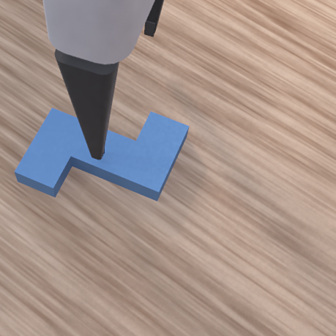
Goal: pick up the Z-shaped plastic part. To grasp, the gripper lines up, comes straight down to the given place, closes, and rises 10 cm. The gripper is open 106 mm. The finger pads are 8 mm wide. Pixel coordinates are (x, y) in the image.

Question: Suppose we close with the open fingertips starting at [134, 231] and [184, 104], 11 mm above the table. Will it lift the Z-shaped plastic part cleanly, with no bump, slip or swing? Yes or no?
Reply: Yes
